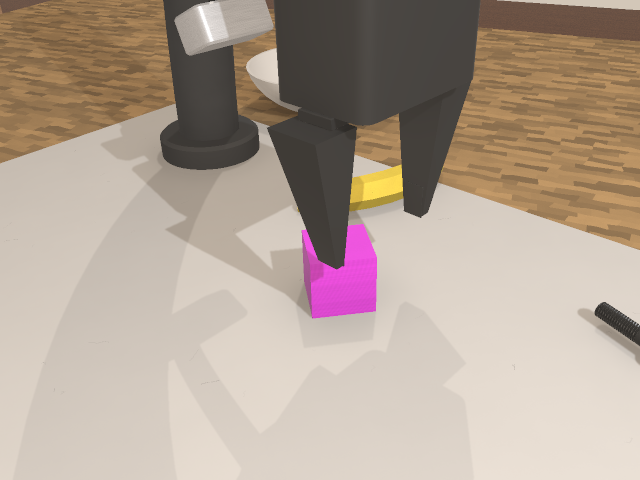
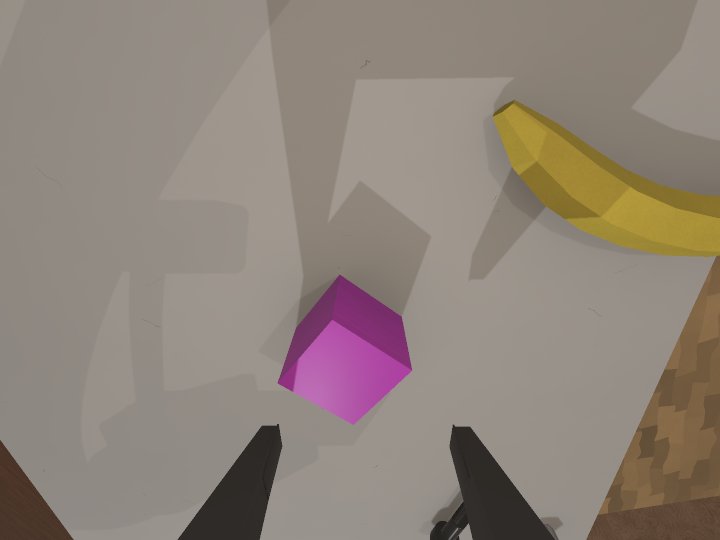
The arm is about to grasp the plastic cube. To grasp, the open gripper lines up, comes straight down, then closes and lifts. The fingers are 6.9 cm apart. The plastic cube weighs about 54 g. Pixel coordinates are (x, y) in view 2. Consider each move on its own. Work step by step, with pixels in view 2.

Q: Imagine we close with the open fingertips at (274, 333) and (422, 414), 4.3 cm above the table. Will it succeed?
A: Way in: clear.
Between the pads: nothing. They close 0.4 cm short of it.
Answer: No

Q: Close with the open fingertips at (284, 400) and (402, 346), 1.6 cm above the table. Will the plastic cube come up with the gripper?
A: Way in: a finger hits the plastic cube at (406, 375).
Answer: No

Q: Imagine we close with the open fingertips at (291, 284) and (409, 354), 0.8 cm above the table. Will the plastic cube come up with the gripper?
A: Way in: clear.
The fingers overlap it by 3.1 cm from their tips.
Width at the pads: 3.8 cm
Once gripped, the pads press on it head-on.
Weight: about 54 g
Center of mass: (346, 346), 0.7 cm horizontally from the middle of where it's gripped
The pads can hold that.
Answer: Yes.

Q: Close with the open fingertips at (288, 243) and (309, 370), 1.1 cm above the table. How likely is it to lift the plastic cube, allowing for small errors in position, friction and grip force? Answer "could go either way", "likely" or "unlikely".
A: Way in: clear.
The fingers overlap it by 2.8 cm from their tips.
They meet a corner or a slope.
That's too steep for friction to hold.
Answer: unlikely

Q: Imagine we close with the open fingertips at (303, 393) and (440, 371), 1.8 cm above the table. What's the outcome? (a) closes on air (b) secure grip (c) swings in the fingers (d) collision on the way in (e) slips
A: Way in: clear.
The fingers overlap it by 2.1 cm from their tips.
They meet a corner or a slope.
That's too steep for friction to hold.
Answer: e

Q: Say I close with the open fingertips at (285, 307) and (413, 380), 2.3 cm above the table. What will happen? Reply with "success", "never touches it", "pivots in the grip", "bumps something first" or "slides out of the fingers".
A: Way in: clear.
The fingers overlap it by 1.6 cm from their tips.
Width at the pads: 3.8 cm
Once gripped, the pads press on it head-on.
Weight: about 54 g
Center of mass: (346, 346), 0.4 cm horizontally from the middle of where it's gripped
The pads can hold that.
Answer: success
